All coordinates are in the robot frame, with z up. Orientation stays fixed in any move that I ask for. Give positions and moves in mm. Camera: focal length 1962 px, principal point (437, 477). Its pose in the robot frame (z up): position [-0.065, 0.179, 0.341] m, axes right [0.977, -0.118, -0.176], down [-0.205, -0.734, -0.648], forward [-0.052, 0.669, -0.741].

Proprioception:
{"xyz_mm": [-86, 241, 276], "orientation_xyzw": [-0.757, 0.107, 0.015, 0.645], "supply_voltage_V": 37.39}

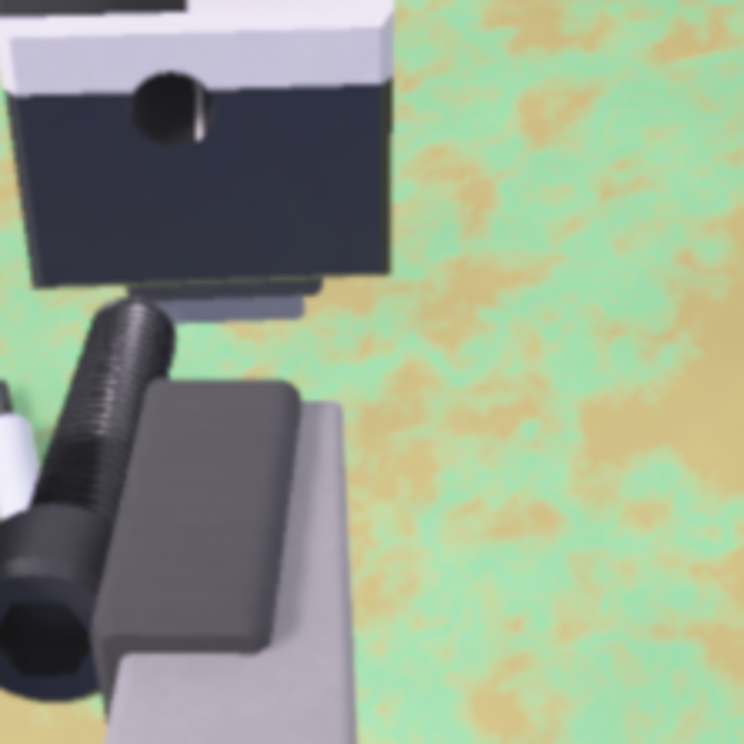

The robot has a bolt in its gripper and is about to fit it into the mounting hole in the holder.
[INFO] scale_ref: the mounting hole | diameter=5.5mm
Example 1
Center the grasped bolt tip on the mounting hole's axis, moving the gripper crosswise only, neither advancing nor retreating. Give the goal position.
[-84, 241, 275]
